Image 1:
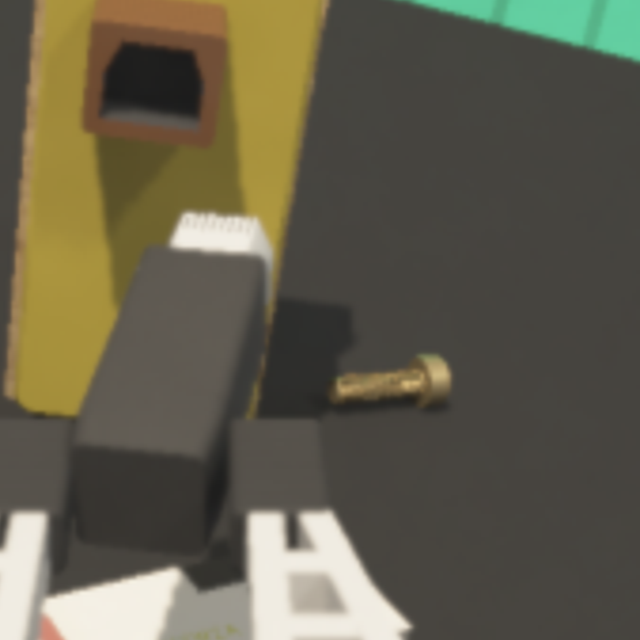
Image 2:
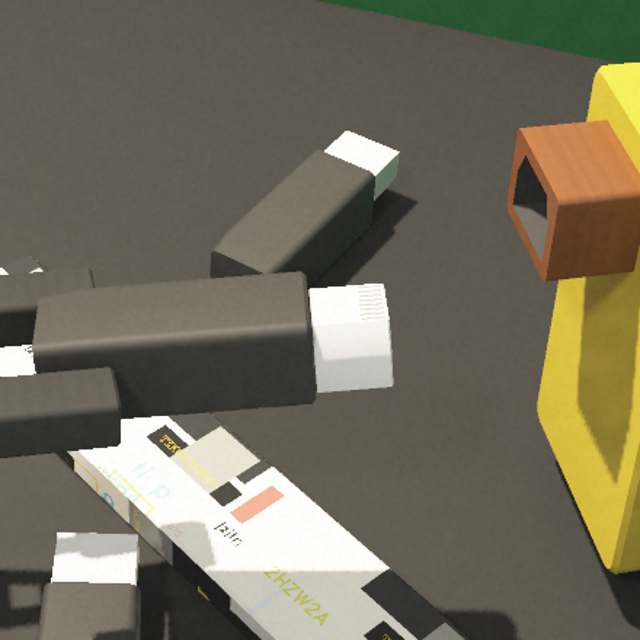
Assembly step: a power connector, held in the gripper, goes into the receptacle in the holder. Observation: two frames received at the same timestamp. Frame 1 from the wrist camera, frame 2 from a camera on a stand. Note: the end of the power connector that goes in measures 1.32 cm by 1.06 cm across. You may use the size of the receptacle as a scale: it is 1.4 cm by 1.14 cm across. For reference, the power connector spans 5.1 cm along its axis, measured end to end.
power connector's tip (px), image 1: [221, 252]
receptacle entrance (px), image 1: [153, 85]
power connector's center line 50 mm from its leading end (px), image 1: [141, 492]
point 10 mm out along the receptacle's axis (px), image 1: [150, 111]
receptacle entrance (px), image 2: [531, 204]
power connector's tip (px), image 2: [387, 330]
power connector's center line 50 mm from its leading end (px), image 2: [51, 357]
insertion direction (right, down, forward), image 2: [0.98, -0.09, 0.18]
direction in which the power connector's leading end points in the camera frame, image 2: [1.00, -0.08, 0.00]
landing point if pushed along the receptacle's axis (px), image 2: [544, 312]
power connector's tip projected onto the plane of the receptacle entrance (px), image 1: [220, 177]
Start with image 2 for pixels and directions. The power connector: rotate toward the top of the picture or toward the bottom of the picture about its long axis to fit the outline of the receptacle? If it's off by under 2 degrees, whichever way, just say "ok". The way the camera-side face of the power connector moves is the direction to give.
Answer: down
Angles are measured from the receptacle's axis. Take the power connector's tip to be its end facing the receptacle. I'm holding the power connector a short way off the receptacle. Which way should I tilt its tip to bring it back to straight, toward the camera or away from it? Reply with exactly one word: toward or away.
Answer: away
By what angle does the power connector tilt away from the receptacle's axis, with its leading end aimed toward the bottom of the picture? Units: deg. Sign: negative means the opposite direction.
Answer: 2
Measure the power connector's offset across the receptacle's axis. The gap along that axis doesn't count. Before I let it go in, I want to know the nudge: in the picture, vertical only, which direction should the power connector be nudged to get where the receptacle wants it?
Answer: Up
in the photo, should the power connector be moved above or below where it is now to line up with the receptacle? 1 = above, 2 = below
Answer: 1
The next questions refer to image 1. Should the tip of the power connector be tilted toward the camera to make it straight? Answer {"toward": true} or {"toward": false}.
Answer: {"toward": false}
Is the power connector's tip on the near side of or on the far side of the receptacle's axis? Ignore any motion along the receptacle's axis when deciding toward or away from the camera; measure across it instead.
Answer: far side
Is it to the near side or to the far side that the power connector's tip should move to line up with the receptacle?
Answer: near side
